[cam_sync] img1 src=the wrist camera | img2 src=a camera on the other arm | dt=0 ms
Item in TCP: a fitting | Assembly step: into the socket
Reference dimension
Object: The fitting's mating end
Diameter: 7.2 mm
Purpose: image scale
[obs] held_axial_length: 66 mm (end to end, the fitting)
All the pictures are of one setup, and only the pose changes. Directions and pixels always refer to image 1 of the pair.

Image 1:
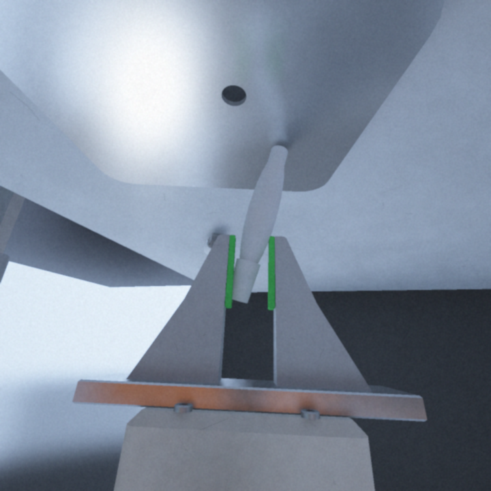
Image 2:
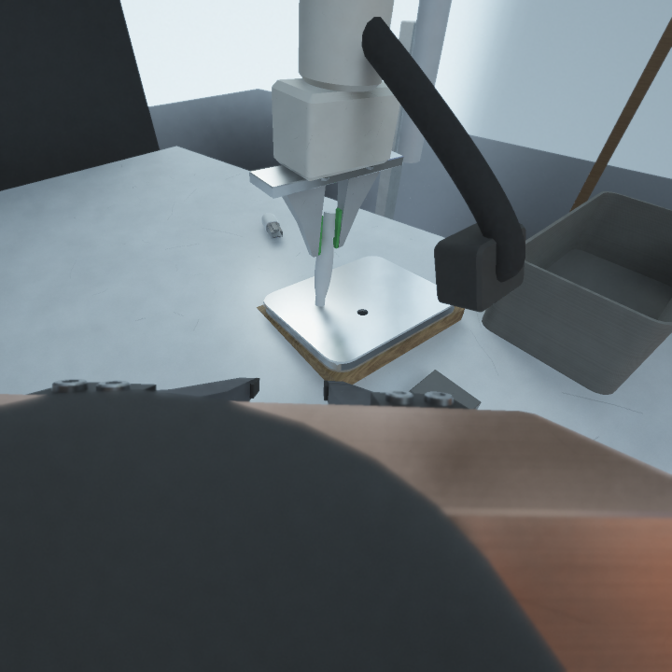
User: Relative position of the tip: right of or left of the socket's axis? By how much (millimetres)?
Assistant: Right, 18 mm
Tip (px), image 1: (279, 150)

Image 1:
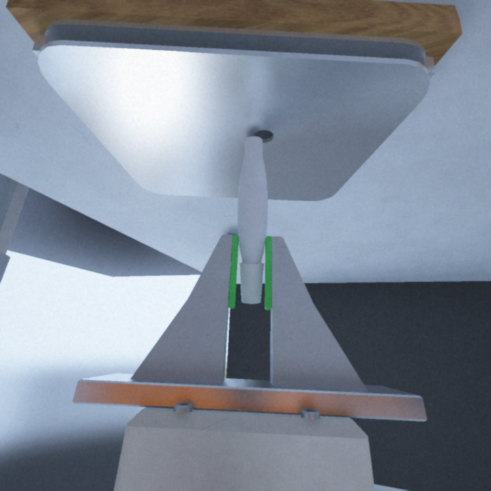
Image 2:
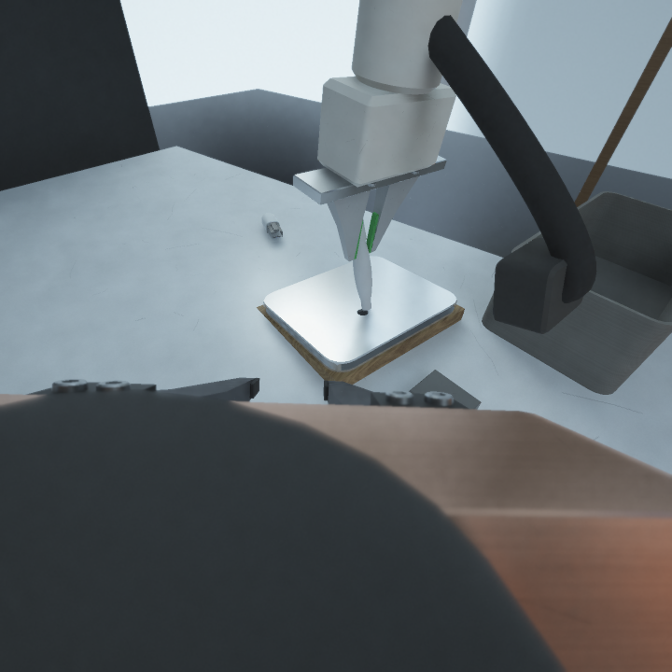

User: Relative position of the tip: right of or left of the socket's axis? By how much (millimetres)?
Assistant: Left, 4 mm
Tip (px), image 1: (253, 140)

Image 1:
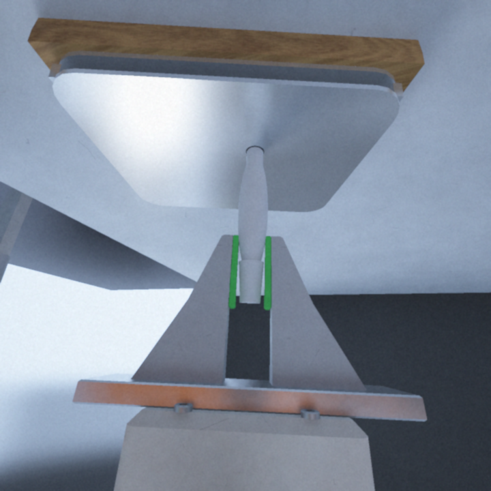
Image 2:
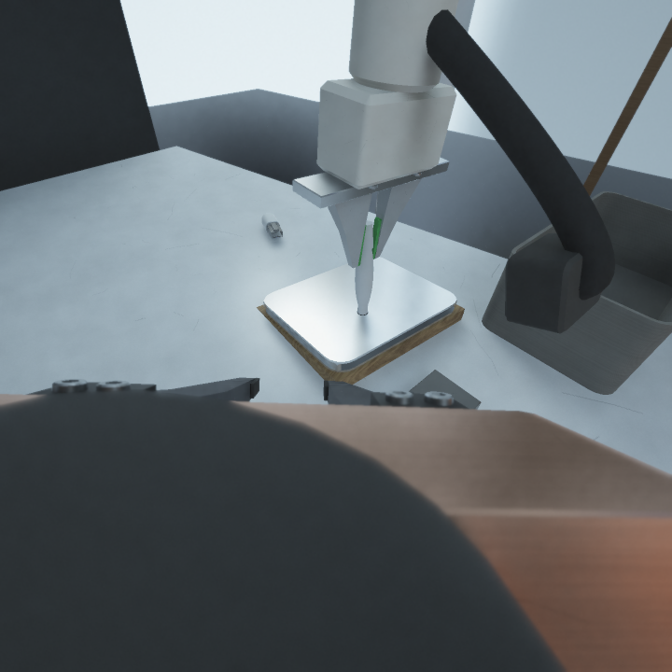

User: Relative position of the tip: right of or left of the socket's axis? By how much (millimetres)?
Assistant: 0 mm
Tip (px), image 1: (255, 152)
